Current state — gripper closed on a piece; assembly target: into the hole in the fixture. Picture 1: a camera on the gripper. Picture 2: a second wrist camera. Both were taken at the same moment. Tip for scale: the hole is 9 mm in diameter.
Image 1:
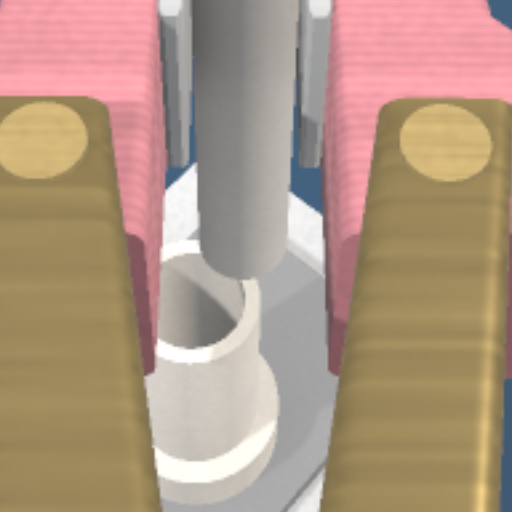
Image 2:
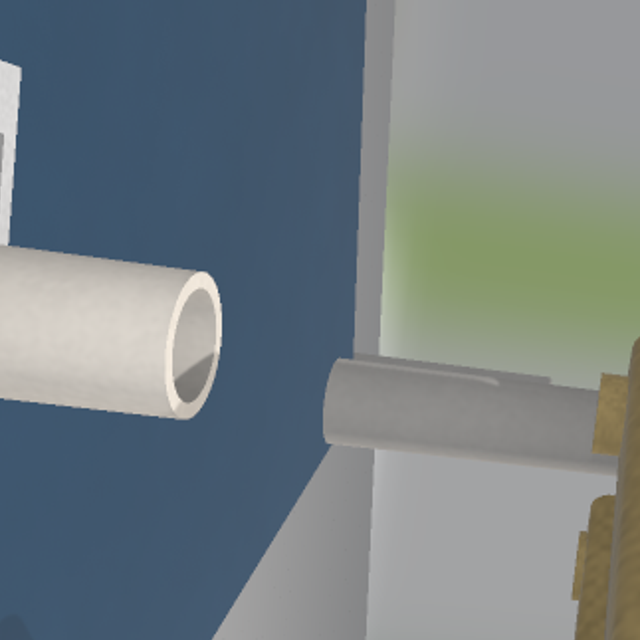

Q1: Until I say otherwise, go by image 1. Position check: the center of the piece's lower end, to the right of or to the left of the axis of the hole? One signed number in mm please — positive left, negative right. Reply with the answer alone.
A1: -4.2

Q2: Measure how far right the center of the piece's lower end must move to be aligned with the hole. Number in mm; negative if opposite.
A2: -4.2

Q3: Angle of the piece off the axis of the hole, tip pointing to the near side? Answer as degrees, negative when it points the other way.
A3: 0.0

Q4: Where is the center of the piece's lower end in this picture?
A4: (243, 240)

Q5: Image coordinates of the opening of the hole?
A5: (192, 299)

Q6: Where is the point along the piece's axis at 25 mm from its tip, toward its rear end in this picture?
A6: (244, 48)

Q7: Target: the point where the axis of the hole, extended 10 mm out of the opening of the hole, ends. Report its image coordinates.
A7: (190, 238)

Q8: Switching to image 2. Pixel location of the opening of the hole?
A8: (195, 345)

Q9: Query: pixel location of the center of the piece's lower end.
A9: (334, 400)

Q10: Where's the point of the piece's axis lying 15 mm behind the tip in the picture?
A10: (519, 422)

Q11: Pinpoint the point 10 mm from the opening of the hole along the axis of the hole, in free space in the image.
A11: (328, 362)

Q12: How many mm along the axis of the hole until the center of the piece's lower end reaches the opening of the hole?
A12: 10.2 mm

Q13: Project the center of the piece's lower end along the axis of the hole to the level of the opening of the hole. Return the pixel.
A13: (203, 384)

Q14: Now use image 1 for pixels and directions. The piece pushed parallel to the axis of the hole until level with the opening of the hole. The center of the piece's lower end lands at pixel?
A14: (242, 302)

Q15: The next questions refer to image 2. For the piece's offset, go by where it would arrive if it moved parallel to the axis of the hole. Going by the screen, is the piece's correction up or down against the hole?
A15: The correction is up on the screen.
